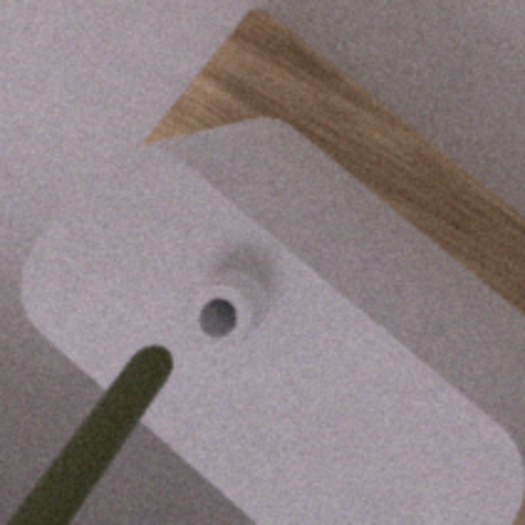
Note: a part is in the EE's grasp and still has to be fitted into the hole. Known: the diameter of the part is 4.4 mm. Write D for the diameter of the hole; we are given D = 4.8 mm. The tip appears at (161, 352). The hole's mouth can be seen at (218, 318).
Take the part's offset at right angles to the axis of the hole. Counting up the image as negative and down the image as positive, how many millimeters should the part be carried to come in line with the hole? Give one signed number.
+1.6 mm
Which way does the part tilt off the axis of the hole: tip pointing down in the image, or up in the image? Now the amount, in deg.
21.7 deg up
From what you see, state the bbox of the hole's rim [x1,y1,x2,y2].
[199, 298, 236, 338]
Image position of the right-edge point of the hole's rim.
(236, 318)
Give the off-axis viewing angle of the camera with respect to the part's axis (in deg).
48.8
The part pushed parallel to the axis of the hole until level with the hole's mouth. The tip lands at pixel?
(228, 304)
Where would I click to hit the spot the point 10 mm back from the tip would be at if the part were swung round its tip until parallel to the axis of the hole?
(101, 395)
